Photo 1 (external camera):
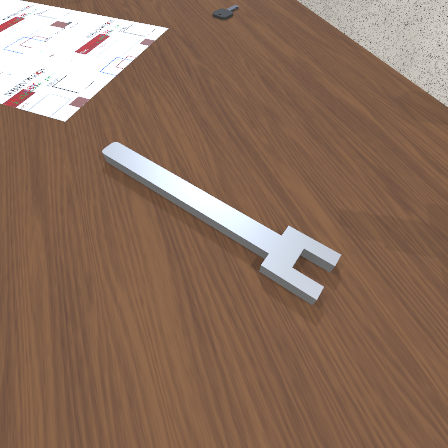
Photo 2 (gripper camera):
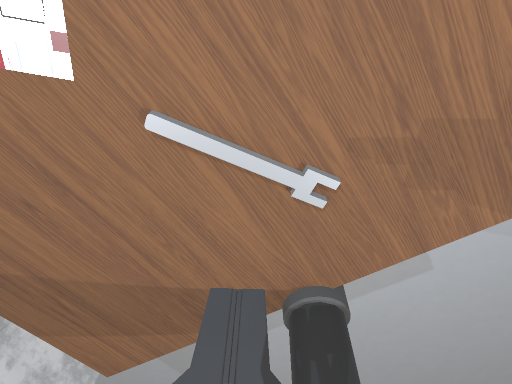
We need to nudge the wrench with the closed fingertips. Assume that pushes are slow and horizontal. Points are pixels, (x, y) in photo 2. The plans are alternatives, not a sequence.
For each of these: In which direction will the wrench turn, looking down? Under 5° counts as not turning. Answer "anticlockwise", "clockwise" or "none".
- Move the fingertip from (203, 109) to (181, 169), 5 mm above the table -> anticlockwise
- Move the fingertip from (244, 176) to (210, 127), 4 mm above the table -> clockwise
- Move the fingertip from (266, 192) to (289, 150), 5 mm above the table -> anticlockwise
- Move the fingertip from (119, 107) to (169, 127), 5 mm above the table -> none
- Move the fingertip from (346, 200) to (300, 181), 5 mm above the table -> none
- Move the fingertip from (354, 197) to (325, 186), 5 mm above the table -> none
